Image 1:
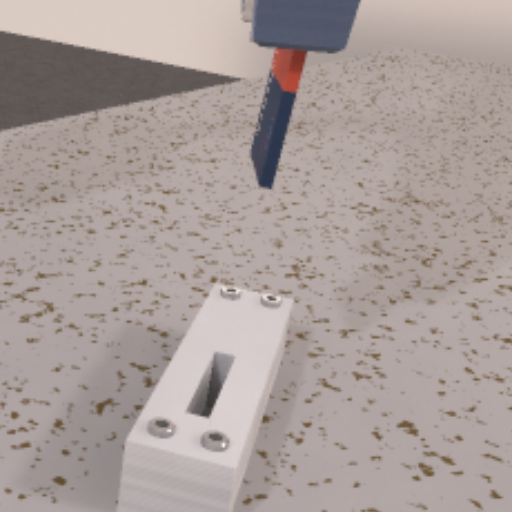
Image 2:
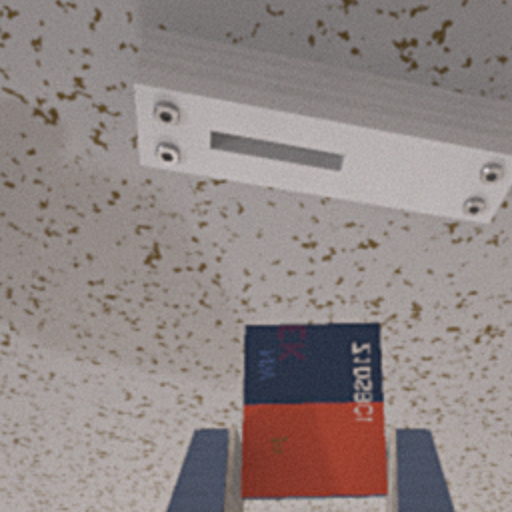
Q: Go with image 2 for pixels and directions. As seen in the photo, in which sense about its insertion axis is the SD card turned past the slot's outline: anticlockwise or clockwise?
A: anticlockwise

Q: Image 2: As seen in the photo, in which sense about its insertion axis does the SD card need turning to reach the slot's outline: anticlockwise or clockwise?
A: clockwise

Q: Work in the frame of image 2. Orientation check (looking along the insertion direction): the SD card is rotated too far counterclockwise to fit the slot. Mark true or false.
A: True

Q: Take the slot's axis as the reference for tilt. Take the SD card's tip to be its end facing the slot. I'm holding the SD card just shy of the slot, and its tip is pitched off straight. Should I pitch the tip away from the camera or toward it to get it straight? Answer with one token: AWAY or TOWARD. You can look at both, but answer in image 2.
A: AWAY

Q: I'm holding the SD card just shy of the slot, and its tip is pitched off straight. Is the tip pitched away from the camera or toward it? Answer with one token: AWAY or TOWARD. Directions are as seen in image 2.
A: TOWARD

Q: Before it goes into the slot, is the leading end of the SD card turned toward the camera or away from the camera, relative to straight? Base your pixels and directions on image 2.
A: toward

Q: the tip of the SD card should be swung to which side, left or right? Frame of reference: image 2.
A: right

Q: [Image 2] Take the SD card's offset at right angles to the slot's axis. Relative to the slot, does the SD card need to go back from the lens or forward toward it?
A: Forward toward the lens, 2 mm.

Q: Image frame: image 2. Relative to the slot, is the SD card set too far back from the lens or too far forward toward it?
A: Too far back from the lens, 2 mm.

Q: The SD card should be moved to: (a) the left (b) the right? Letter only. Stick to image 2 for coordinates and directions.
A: a

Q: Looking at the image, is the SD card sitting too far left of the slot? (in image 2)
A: No

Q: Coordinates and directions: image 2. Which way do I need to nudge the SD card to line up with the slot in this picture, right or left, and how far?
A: Left, 8 mm
